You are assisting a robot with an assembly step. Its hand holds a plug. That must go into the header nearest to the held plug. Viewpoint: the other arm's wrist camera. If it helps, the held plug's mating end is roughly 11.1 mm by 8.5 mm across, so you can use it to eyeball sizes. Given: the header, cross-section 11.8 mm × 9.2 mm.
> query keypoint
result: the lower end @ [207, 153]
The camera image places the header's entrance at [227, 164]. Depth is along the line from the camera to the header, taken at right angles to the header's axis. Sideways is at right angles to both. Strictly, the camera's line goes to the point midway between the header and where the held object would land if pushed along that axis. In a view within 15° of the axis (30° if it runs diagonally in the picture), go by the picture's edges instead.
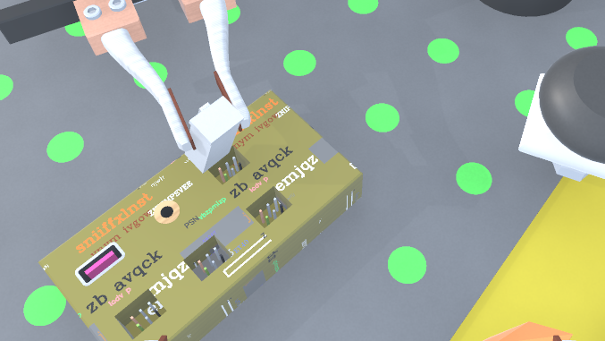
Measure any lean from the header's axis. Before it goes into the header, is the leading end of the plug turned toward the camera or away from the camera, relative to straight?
away
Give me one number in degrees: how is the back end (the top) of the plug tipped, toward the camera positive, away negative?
+12°
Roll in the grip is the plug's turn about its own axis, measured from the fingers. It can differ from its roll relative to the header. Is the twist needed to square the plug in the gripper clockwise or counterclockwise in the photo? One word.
clockwise
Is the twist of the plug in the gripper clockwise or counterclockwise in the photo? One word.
counterclockwise
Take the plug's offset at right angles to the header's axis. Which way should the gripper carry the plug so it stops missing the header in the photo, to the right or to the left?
It should carry it to the right.
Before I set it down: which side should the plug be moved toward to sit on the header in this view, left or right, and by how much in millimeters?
Right, 5.1 millimeters
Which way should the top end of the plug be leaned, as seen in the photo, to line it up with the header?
Left
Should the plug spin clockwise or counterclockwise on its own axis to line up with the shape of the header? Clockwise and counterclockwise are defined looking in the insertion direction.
clockwise
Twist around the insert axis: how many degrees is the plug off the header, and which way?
4°, counterclockwise
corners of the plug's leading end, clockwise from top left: [184, 154], [211, 134], [228, 153], [202, 173]
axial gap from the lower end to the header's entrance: 7.6 mm
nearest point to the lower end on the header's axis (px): [224, 153]
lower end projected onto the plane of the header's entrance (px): [211, 165]
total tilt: 18°
